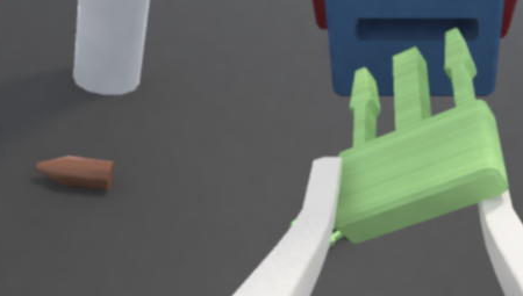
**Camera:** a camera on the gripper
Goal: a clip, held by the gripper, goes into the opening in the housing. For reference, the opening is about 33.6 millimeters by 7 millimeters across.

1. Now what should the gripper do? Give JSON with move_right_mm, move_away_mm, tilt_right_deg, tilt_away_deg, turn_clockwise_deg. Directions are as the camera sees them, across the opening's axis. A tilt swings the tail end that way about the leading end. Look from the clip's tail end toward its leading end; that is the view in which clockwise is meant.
{"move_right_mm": 2.0, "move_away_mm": -1.3, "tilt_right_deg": -2, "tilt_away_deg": -8, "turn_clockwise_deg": 27}
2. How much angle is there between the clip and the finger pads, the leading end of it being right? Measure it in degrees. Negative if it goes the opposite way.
-2
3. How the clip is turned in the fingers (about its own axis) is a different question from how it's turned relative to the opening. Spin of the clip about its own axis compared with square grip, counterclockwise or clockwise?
Counterclockwise
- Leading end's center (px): (409, 58)
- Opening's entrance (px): (416, 29)
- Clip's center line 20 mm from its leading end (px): (413, 112)
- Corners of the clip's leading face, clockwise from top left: (354, 71), (456, 27), (466, 44), (365, 86)
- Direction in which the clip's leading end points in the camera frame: [-0.04, -0.69, 0.72]
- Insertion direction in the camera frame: [0.00, -0.59, 0.81]
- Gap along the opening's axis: 13 mm
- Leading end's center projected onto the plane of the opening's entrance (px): (409, 33)
